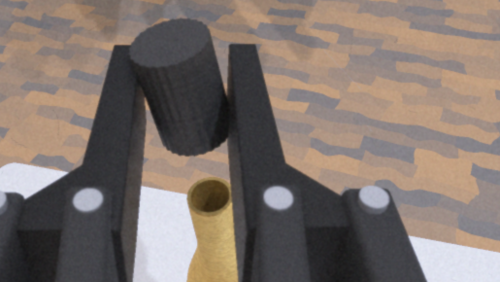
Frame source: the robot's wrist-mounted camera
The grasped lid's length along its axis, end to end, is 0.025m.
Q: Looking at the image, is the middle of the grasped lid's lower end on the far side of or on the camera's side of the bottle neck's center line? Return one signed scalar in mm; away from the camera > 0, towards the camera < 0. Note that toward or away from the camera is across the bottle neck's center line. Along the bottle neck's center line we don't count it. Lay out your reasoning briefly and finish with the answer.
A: Bottom at (196, 129), bottle neck at (210, 195)
Gap along the axis ≈ 25.9 mm
Pushed straight on, it lands at (210, 194)
Its miss has a component of 1.0 px away from the camera
Scale that way ≈ 3.06 px/mm
Offset = 1.0 / 3.06 = 0.3 mm
Answer: 0.3
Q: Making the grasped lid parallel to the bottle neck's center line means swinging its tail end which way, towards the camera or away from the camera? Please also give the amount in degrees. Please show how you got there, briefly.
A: Bottom at (196, 129)
20 mm back along its center line: (175, 62)
If it were straight, that would be at (183, 66)
The difference has a component of 6.2 px away from the camera
At about 3.04 px/mm, that's 6.2 / 3.04 = 2.0 mm
Its tail end leans asin(2.0 / 20) = 6° that way, so its bottom points towards the camera
Answer: towards, 6°
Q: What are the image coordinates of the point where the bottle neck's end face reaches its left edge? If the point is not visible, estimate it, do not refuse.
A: (186, 200)
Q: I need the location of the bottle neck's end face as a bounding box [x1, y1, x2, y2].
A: [186, 176, 234, 216]
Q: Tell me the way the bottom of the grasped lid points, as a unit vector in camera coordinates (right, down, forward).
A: [0.22, 0.76, 0.61]
